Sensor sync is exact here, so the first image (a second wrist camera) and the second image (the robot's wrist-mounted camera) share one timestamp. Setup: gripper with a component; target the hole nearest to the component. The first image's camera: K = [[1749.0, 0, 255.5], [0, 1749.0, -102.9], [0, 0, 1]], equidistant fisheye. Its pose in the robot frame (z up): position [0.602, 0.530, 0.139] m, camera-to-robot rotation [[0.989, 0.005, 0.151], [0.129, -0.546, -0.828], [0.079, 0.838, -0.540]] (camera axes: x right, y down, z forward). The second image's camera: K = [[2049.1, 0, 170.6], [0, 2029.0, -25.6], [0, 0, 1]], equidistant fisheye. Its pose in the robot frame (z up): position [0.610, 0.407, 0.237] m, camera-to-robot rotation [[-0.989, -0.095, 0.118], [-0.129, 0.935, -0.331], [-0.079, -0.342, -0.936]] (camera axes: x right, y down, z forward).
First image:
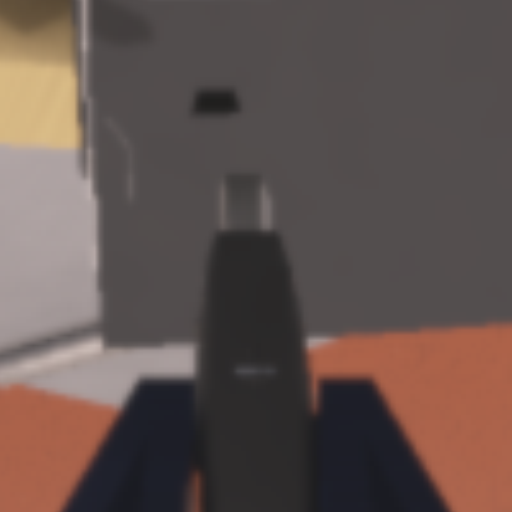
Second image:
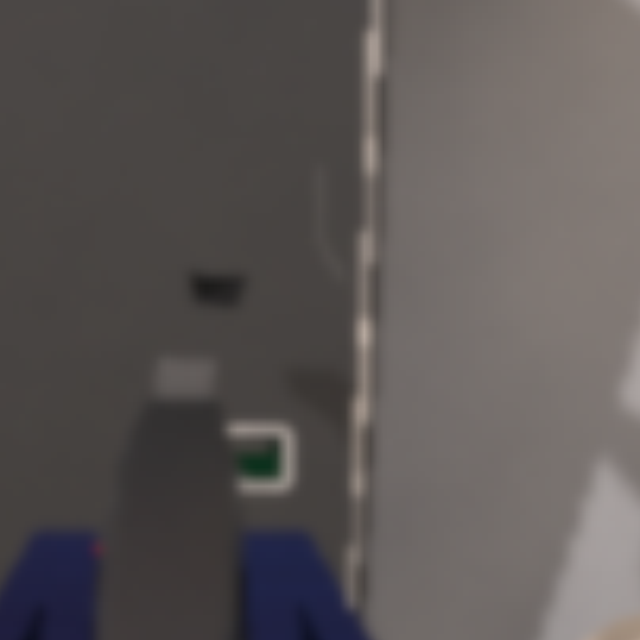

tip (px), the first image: (243, 183)
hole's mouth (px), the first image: (215, 102)
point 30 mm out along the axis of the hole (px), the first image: (242, 286)
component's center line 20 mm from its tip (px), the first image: (249, 321)
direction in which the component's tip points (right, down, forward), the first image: [-0.03, -0.43, 0.90]
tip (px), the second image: (186, 372)
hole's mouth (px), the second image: (217, 290)
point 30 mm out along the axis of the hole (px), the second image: (186, 431)
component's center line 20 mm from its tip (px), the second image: (178, 479)
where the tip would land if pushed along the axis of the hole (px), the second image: (202, 301)
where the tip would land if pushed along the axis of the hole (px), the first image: (228, 92)
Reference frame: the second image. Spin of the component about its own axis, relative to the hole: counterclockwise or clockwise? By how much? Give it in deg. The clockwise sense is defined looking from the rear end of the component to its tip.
Can't tell exactly from this view: somewhere between 27° clockwise and 5° counterclockwise. A closer look or another angle would help.
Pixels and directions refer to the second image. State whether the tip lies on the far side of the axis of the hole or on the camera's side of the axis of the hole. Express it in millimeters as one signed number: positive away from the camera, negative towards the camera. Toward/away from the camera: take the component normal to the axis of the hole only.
1
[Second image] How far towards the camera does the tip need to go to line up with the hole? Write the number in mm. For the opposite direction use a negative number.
1
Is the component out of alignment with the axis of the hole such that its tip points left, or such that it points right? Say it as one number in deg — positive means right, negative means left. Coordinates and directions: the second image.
-3
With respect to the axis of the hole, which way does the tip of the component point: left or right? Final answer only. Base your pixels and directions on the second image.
left
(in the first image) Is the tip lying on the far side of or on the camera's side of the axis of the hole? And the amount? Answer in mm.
1 mm to the camera's side
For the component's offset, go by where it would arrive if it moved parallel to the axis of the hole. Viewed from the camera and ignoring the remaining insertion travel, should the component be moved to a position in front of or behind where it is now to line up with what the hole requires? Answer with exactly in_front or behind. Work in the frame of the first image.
behind
